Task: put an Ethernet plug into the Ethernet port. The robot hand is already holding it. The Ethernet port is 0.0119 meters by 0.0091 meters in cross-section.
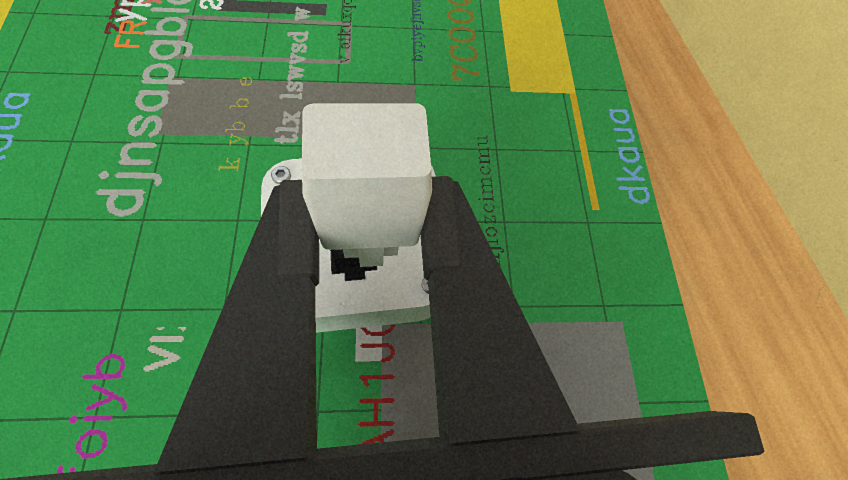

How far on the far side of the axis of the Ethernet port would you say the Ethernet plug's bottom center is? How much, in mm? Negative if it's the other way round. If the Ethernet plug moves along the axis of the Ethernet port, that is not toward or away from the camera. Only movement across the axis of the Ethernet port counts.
-3.5
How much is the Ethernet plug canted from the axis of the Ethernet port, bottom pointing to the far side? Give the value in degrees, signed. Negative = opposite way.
4
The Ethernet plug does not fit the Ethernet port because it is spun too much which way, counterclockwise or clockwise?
clockwise
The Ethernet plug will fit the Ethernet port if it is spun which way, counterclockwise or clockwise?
counterclockwise
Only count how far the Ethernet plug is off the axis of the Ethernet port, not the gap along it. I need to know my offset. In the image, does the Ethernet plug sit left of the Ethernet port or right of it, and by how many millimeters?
Right of it, 4.6 mm
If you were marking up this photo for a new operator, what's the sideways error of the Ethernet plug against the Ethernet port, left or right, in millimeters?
Right, 4.6 mm
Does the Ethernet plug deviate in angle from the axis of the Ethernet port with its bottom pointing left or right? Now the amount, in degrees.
left, 1 degree
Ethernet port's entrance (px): (353, 260)
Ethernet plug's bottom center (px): (370, 242)
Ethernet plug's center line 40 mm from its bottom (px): (366, 152)
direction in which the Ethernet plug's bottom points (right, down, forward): [-0.10, 0.32, 0.94]
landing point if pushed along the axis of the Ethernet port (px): (373, 269)
